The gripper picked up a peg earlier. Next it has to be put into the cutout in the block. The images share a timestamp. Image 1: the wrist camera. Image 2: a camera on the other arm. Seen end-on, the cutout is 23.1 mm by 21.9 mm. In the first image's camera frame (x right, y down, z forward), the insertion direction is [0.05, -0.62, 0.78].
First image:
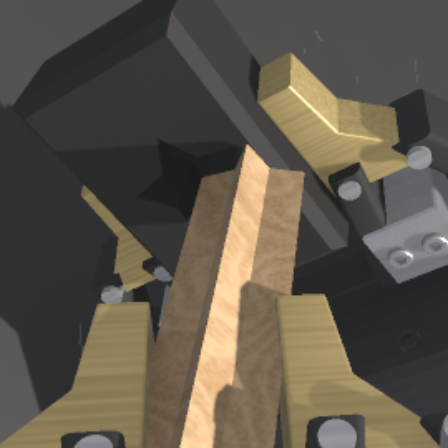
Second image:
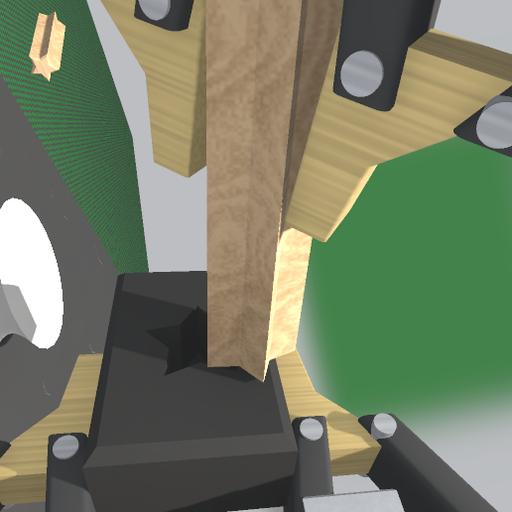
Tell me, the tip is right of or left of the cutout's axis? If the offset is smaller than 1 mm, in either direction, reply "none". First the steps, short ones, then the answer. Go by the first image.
Tip at (256, 184), cutout at (197, 187)
Gap along the axis ≈ 0.2 mm
Pushed straight in, it lands at (256, 184)
Its miss has a component of 56.0 px right
Scale that way ≈ 5.54 px/mm
Offset = 56.0 / 5.54 = 10.1 mm
Final answer: right
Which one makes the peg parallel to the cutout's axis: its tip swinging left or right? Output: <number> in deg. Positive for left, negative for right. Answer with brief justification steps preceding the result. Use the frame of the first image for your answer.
Tip at (256, 184)
50 mm back along its center line: (212, 414)
If it were straight, that would be at (210, 412)
The difference has a component of 2.6 px right
At about 7.69 px/mm, that's 2.6 / 7.69 = 0.3 mm
Its back end leans asin(0.3 / 50) = 0° that way
Final answer: 0
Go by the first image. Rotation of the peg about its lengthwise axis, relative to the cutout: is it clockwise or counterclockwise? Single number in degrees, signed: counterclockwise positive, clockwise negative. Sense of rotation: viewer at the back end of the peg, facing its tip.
-26
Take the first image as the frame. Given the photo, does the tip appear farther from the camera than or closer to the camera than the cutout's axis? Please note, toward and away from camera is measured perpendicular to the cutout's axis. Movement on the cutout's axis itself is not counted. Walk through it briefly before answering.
The first image: tip at (256, 184), cutout at (197, 187)
The second image: tip at (247, 352), cutout at (199, 339)
Let g be the gap along the axis, d the offset away from the first image's camera, and s the offset to the right in the first image
s ≈ 10.1 mm
In the first image it looks -3.4 mm out along the axis: 0.62 g + 0.78 d - 0.05 s = -3.4
In the second image it looks -2.8 mm out along the axis: 0.74 g - 0.47 d - 0.48 s = -2.8
Solving: g = 0.3 mm, d = -3.9 mm
Final answer: closer
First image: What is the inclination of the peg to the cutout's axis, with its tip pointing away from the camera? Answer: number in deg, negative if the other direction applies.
-1
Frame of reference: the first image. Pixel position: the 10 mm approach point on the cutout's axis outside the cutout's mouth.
(187, 221)
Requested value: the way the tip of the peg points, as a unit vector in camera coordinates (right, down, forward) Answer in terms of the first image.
[0.05, -0.63, 0.77]
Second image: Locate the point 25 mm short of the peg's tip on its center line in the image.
(254, 248)
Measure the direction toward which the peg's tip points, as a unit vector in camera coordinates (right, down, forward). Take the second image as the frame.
[-0.05, 0.80, 0.59]
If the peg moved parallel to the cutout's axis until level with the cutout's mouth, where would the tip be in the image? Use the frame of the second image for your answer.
(247, 352)
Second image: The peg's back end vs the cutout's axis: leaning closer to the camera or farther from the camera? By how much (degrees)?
1 degree closer
